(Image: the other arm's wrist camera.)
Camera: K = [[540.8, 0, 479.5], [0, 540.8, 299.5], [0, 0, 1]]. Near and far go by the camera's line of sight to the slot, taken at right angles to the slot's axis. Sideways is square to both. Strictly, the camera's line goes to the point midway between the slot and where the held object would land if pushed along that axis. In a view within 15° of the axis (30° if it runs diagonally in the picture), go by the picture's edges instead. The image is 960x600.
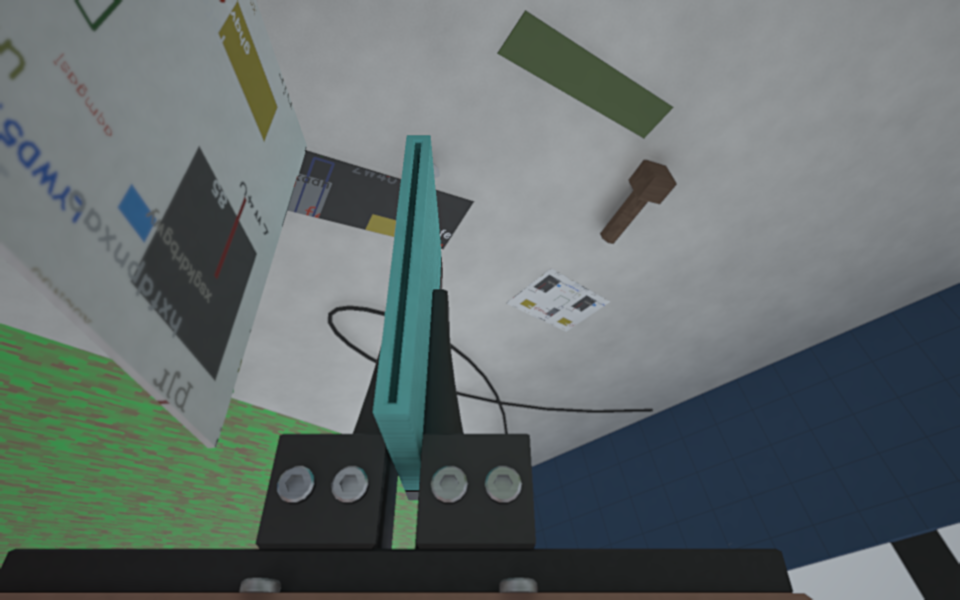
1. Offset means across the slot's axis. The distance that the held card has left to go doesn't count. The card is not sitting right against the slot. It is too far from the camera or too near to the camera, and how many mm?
Too near to the camera, by 3.3 mm.
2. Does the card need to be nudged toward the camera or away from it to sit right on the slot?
Away from it
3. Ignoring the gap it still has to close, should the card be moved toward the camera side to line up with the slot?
No
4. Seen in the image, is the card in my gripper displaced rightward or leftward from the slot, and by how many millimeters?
Leftward, 20.1 mm
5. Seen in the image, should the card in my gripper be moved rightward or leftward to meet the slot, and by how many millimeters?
Rightward, 20.1 mm
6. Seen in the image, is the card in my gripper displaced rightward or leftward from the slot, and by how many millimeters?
Leftward, 20.1 mm
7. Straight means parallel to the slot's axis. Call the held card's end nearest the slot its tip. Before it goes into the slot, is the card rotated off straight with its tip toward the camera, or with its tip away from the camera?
It's rotated with its tip toward the camera.
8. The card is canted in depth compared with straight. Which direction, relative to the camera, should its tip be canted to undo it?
Away from the camera
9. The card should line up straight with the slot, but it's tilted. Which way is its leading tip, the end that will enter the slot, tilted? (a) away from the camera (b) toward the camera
b
